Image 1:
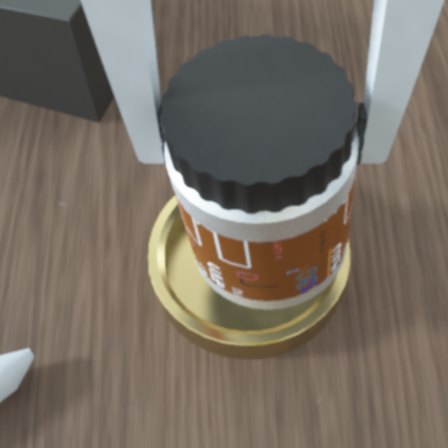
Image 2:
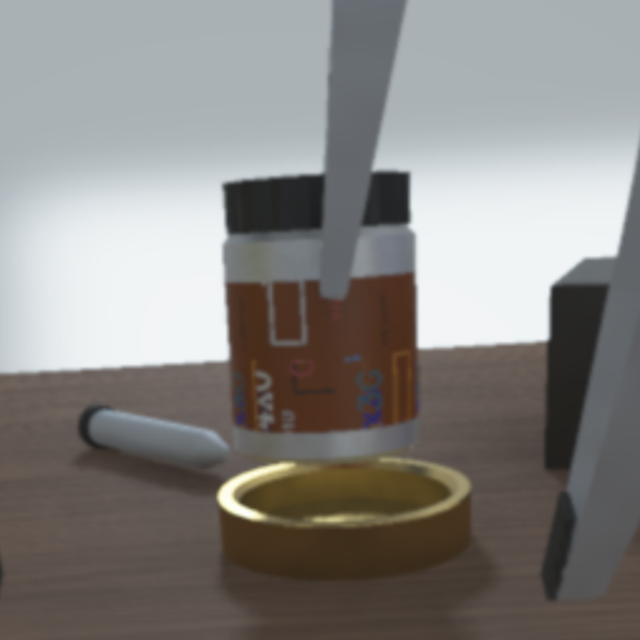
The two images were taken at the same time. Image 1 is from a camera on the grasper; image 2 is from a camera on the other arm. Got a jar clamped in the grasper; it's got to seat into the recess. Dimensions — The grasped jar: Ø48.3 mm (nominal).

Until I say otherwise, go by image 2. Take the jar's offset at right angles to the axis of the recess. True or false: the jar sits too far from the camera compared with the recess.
False
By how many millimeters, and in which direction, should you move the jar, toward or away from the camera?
7.0 mm away from the camera
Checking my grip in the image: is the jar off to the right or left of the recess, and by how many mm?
Left, 4.1 mm
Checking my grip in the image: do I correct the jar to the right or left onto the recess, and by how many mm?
Right, 4.1 mm
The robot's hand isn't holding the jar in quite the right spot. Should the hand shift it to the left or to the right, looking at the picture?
It should shift it to the right.
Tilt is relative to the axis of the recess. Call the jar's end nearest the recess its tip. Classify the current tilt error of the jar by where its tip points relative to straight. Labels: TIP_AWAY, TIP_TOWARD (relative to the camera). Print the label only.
TIP_TOWARD
